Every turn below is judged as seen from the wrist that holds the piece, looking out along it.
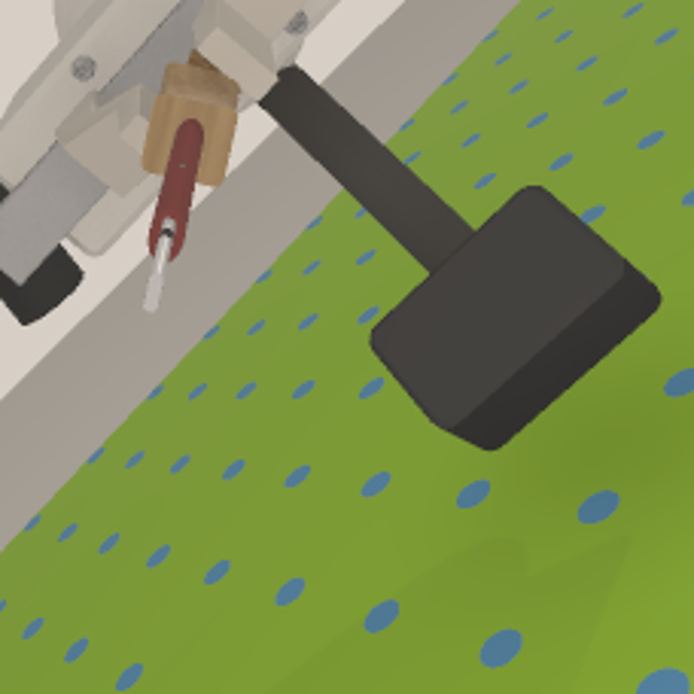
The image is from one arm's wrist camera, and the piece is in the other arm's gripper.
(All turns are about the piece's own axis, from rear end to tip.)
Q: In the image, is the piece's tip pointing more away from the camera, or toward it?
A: toward

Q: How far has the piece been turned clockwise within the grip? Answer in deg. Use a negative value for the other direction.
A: 30

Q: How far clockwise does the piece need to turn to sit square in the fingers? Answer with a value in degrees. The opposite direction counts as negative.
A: -30
